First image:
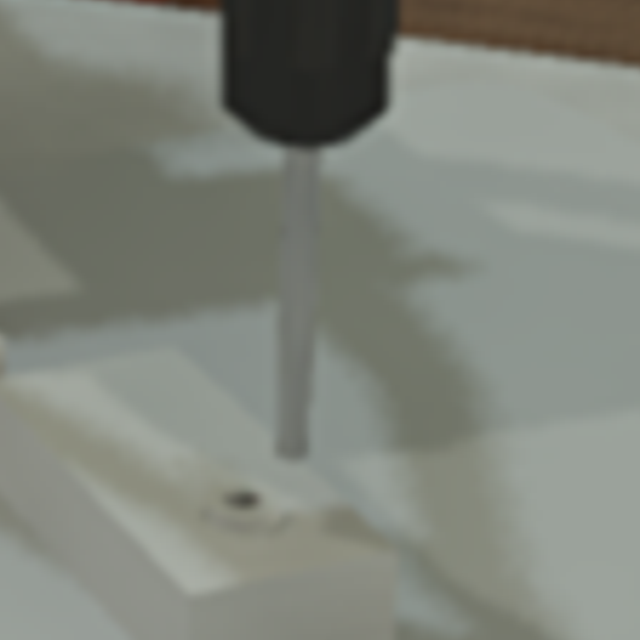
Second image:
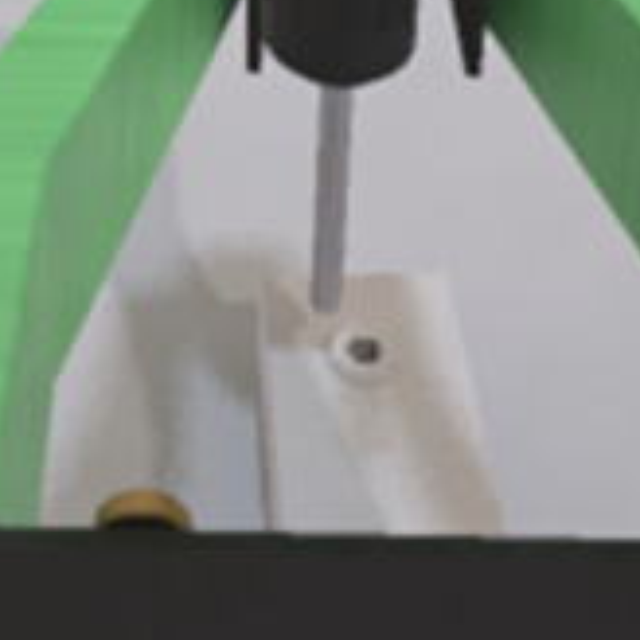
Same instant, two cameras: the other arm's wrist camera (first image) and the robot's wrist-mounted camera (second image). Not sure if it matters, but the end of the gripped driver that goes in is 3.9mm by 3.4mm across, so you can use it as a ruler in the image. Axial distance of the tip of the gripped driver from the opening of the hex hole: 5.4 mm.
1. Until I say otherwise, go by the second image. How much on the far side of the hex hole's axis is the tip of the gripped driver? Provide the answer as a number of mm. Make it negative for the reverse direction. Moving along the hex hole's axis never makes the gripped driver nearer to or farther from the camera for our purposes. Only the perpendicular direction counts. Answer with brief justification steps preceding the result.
The second image: bottom at (326, 304), hex hole at (364, 349)
The first image: bottom at (291, 455), hex hole at (242, 499)
Let g be the gap along the axis, d the offset away from the second image's camera, and s the offset to the right in the second image
s ≈ -5.0 mm
In the second image it looks 4.5 mm out along the axis: 0.67 g + 0.74 d + 0.01 s = 4.5
In the first image it looks 5.0 mm out along the axis: 0.88 g - 0.44 d - 0.14 s = 5.0
Solving: g = 5.5 mm, d = 1.2 mm
So: 1.2
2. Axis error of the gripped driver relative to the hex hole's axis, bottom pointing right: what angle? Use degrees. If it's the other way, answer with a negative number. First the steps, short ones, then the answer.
Bottom at (326, 304)
30 mm back along its center line: (335, 111)
If it were straight, that would be at (335, 111)
The difference has a component of 0.0 px left
At about 8.58 px/mm, that's 0.0 / 8.58 = 0.0 mm
Its rear end leans asin(0.0 / 30) = 0° that way
So: 0
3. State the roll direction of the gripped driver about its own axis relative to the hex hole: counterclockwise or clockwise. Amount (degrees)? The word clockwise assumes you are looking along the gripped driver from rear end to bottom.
Hard to tell from this view: probably between 10° clockwise and 26° counterclockwise. A closer look or another angle would help.
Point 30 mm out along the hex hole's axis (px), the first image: (250, 248)
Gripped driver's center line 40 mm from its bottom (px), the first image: (304, 111)
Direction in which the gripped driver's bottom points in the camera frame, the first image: [-0.02, 0.89, 0.45]
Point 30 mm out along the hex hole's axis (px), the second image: (376, 159)
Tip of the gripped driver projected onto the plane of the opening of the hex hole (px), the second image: (324, 337)
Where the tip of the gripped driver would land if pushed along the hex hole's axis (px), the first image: (289, 499)
